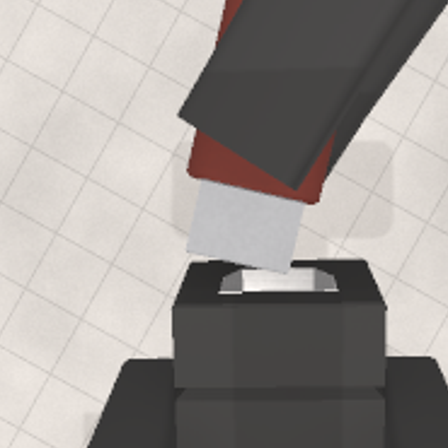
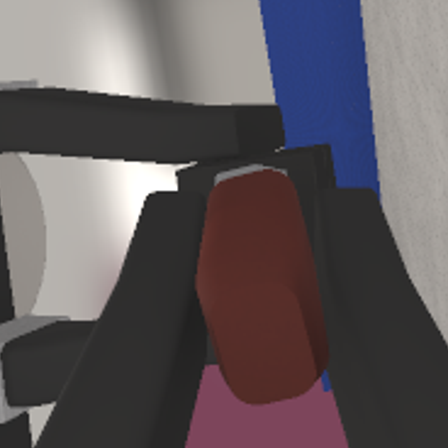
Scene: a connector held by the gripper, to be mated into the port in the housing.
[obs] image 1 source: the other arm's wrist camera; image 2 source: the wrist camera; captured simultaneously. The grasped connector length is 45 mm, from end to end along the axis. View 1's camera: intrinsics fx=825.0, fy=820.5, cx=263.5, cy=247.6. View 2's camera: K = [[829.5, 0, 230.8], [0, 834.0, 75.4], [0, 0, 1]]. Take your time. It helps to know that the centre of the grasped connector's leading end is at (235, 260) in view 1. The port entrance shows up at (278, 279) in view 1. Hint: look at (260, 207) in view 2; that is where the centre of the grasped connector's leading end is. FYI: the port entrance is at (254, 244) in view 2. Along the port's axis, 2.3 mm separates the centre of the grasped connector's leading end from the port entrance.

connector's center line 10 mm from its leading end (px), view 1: (250, 195)
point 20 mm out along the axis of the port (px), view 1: (276, 143)
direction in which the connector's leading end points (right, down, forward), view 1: [-0.23, 0.97, 0.04]
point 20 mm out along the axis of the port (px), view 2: (223, 270)
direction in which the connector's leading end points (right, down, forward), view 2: [0.03, -0.20, 0.98]
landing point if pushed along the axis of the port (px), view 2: (263, 205)
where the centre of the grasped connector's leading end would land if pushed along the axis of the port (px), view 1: (235, 275)

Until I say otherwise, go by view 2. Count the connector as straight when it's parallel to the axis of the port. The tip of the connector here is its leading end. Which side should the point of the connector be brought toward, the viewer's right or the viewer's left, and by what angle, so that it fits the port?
The viewer's right, 13°

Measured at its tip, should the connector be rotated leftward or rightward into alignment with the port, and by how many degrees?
Rightward, 13°

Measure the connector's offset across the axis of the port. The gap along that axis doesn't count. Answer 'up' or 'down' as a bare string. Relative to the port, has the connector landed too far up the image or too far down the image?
up

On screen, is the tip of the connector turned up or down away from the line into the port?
up

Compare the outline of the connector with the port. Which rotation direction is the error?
Counterclockwise

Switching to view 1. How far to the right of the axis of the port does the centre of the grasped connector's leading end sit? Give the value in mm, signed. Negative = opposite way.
-6

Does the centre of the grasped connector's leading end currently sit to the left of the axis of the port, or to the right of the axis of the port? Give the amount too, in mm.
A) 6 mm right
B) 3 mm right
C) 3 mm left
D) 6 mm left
D
